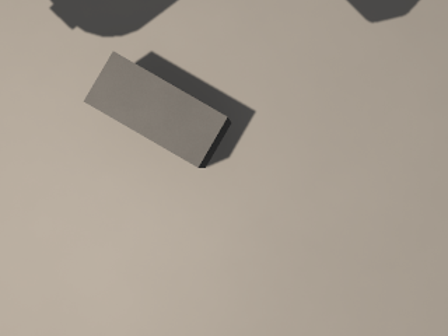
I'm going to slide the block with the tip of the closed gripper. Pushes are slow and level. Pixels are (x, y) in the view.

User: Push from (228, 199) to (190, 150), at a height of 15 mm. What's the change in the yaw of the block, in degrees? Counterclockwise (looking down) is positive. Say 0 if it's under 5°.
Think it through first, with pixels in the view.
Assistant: In the view, it goes mostly up.
The center of mass is at (162, 112).
The push's line passes through the center of mass.
Pushing up, through the center of mass, slides it with almost no turn.
Answer: 0
